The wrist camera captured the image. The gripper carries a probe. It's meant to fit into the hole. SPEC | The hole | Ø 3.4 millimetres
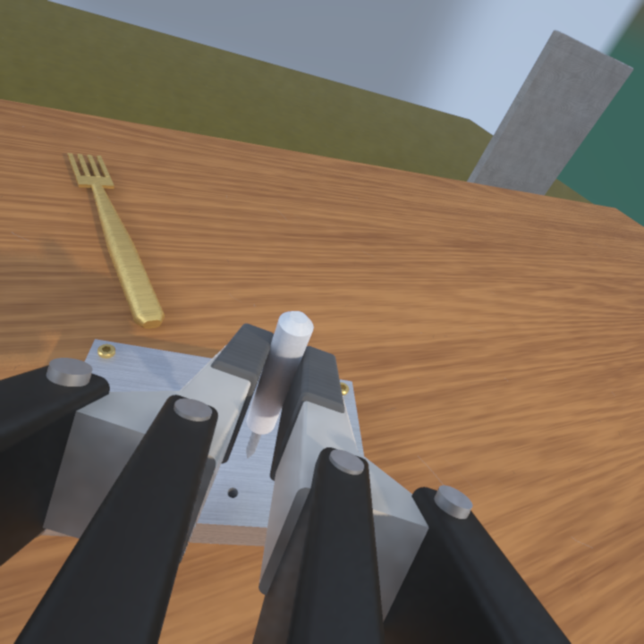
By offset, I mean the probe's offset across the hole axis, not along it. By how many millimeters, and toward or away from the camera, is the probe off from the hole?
7.1 mm away from the camera.
